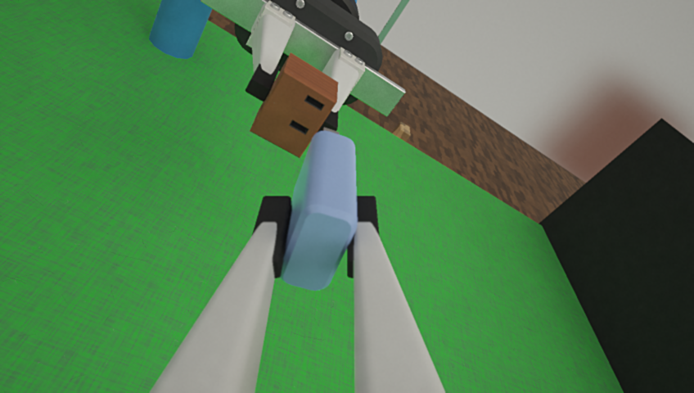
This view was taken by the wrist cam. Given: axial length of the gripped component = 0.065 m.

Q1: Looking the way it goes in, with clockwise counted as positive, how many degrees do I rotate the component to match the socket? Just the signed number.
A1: +12
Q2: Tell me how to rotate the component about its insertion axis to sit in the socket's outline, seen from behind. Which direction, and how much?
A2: Clockwise, 12 degrees
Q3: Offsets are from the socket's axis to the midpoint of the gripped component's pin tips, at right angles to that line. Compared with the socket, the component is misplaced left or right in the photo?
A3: Right
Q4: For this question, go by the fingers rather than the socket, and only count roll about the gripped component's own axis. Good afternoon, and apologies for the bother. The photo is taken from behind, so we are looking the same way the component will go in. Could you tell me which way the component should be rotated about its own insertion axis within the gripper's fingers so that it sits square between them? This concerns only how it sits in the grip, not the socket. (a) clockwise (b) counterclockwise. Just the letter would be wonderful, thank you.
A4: b
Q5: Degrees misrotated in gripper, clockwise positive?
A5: +20°
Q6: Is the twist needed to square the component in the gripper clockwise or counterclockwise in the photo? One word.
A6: counterclockwise
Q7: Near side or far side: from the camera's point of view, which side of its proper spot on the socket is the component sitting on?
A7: Far side
